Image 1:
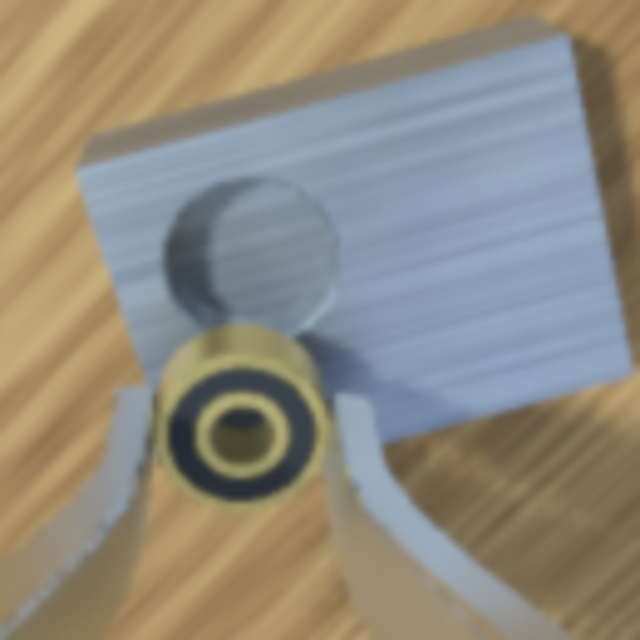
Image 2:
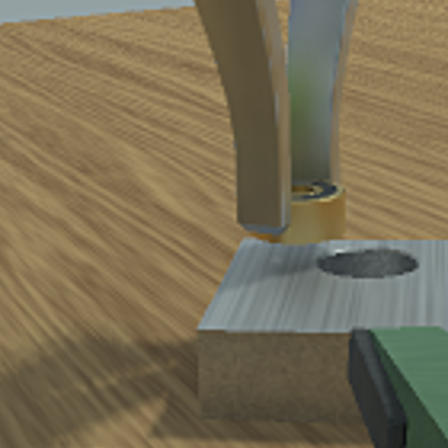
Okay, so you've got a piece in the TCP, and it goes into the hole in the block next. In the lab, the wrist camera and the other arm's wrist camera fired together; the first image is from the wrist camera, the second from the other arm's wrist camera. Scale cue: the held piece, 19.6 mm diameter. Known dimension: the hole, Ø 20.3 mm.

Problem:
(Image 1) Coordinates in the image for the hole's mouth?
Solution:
[251, 264]

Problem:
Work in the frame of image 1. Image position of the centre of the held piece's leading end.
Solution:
[241, 401]

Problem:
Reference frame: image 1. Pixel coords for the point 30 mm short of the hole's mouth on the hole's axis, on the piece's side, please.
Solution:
[259, 370]

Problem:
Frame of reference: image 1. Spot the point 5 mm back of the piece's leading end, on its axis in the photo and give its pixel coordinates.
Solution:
[241, 421]

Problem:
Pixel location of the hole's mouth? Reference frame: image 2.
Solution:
[367, 262]

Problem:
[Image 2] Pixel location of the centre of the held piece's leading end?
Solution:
[297, 231]

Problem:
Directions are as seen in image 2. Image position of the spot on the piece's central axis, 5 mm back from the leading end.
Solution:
[297, 207]

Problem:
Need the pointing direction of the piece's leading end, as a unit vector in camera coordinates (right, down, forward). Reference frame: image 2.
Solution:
[0.06, 0.96, 0.26]

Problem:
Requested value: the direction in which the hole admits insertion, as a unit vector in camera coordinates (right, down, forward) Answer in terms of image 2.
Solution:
[0.06, 0.96, 0.26]

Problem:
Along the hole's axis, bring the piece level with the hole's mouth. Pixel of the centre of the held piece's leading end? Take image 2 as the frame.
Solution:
[298, 253]

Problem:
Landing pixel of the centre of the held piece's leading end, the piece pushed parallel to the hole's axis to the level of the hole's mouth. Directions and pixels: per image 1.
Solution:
[240, 384]

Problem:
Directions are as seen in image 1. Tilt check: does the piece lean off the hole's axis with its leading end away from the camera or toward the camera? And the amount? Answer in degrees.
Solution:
0 degrees

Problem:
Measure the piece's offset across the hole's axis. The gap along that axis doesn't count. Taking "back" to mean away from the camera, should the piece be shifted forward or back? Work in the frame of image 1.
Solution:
forward

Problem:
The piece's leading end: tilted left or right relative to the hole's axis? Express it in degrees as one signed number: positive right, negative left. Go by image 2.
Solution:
0

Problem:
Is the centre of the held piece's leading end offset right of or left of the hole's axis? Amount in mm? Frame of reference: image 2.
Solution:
left, 14.0 mm

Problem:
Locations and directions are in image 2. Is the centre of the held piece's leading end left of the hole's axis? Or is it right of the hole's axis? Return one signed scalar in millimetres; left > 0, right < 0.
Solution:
14.0

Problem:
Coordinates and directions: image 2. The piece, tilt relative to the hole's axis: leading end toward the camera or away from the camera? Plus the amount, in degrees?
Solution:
0 degrees
